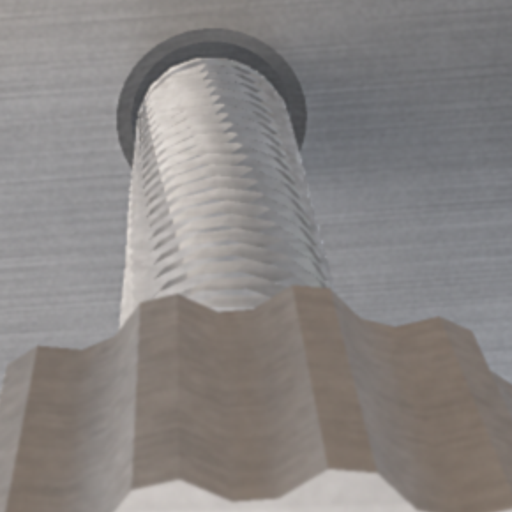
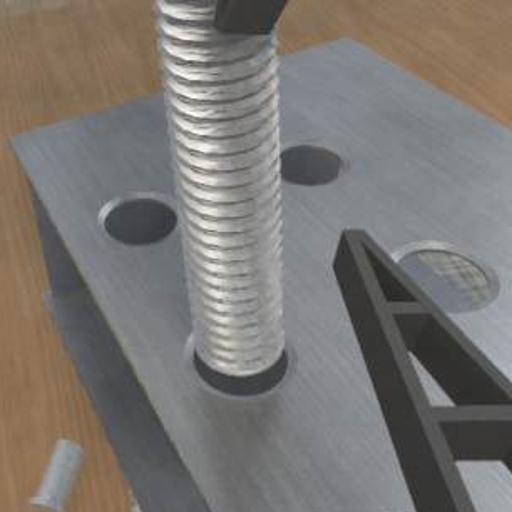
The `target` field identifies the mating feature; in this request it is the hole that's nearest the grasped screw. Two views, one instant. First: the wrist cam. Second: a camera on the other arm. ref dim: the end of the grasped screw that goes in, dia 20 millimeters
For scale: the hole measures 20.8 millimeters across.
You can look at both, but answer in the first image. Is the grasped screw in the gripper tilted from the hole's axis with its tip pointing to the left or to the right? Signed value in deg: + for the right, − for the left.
0
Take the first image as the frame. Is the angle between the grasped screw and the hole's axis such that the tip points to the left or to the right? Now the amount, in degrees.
0°
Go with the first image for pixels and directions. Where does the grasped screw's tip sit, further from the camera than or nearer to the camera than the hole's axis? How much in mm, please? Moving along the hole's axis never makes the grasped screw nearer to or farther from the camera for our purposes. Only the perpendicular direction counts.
0.2 mm nearer
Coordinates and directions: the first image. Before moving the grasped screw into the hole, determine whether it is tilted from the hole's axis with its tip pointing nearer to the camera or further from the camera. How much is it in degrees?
2° further
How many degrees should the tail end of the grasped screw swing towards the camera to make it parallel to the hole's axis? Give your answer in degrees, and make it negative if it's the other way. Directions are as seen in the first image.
-2
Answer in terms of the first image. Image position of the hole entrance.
(211, 120)
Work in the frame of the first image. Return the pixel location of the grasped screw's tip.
(212, 130)
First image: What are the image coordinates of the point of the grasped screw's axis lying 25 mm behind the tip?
(218, 196)
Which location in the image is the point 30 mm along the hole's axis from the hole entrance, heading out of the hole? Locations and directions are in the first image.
(220, 208)
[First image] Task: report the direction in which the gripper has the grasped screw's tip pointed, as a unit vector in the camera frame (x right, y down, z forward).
[0.00, -0.34, 0.94]
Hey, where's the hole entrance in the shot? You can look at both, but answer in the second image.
(239, 354)
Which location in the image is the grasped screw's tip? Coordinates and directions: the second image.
(238, 341)
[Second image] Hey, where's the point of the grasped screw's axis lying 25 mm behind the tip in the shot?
(232, 258)
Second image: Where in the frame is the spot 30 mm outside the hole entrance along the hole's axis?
(237, 253)
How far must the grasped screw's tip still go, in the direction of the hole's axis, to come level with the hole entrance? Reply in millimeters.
4.3 mm
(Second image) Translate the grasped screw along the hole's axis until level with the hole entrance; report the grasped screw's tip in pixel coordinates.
(238, 355)
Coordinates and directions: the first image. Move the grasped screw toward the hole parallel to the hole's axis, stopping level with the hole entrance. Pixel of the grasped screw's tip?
(211, 119)
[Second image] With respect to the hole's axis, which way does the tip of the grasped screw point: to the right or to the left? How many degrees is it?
2° right
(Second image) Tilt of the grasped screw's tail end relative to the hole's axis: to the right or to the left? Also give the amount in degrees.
2° left
